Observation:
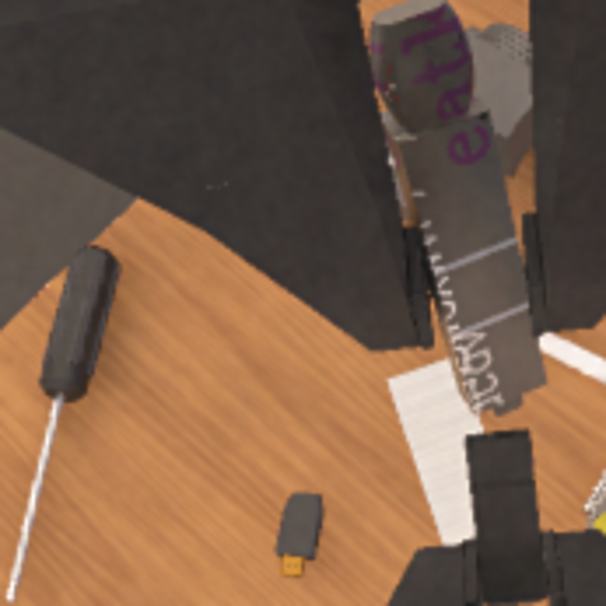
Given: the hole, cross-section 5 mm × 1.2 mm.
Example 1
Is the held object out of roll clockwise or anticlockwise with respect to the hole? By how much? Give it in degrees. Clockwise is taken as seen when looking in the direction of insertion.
Hard to tell from this view: somewhere between 8° clockwise and 42° anticlockwise. I'd look again from closer, or from another side.
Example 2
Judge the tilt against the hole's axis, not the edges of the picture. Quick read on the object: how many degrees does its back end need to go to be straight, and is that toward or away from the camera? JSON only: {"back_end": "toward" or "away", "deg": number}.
{"back_end": "away", "deg": 31}
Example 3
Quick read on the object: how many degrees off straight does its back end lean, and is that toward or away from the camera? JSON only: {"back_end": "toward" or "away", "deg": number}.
{"back_end": "toward", "deg": 31}
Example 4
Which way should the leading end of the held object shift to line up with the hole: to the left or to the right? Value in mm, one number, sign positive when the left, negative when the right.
1.8
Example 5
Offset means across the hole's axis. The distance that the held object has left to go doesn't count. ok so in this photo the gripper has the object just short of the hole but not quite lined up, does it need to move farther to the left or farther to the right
farther to the left
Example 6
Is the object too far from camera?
Yes
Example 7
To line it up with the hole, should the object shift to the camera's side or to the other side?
the camera's side
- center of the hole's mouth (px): (497, 435)
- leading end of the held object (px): (508, 411)
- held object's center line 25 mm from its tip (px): (474, 270)
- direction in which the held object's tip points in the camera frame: [0.19, 0.66, 0.73]
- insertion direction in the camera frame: [0.11, 0.95, 0.29]
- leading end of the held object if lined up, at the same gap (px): (495, 421)
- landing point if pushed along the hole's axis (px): (510, 424)
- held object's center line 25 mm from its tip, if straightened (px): (488, 226)
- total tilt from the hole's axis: 31°
